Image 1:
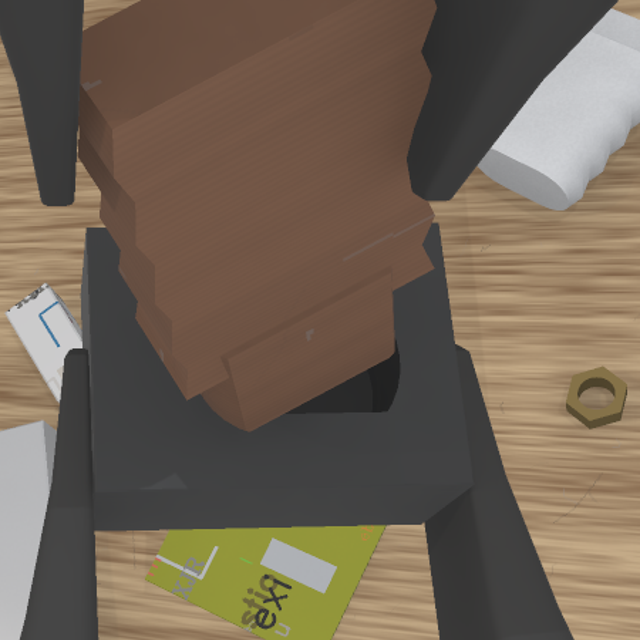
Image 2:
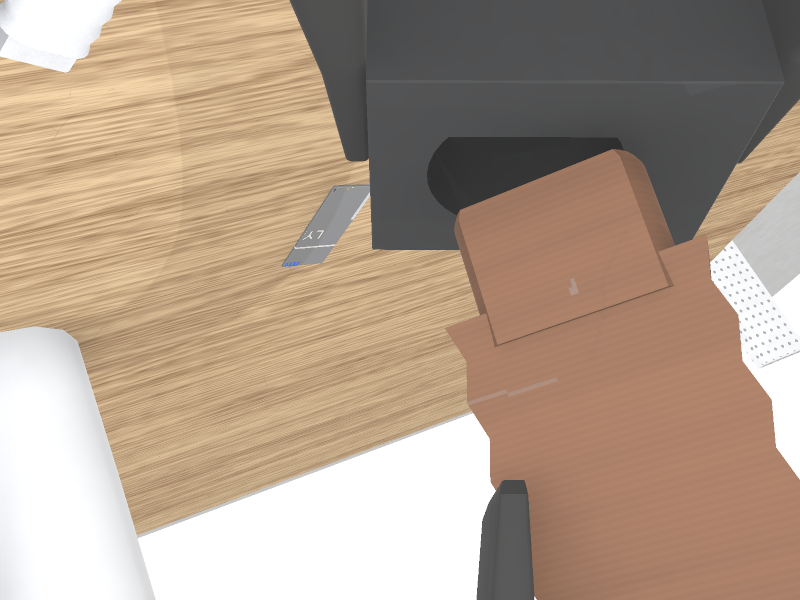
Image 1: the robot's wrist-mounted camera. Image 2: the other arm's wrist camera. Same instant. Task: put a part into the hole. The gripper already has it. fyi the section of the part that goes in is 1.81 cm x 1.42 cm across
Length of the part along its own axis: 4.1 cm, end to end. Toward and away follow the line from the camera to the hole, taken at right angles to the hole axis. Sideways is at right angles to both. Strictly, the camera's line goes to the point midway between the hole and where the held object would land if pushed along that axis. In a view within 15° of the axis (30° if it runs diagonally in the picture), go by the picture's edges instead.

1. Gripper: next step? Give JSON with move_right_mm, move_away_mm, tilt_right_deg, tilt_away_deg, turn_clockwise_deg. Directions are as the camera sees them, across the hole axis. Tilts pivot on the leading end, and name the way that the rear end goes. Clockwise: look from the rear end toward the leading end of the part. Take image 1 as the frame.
{"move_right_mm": 0.9, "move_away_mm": 1.6, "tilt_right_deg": 20, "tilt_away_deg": -3, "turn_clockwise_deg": 24}
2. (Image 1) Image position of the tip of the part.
(292, 355)
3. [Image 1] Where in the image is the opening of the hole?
(301, 358)
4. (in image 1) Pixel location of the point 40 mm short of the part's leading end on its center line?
(233, 15)
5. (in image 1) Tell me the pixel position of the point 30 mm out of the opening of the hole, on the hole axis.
(390, 204)
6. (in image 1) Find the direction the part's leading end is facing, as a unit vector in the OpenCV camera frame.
[0.25, 0.49, 0.84]
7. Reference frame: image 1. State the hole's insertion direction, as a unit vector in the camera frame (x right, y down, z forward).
[-0.02, 0.31, 0.95]
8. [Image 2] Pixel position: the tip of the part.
(545, 195)
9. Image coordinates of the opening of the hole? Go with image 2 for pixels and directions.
(524, 173)
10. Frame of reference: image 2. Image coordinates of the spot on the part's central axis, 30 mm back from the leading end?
(656, 518)
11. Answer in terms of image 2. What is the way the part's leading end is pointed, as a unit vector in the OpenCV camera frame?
[-0.26, -0.93, 0.25]
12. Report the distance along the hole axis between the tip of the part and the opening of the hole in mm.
3 mm
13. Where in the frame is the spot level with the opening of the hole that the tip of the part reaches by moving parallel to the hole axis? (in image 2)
(542, 168)
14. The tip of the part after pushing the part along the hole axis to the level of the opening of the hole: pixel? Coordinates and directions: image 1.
(285, 367)
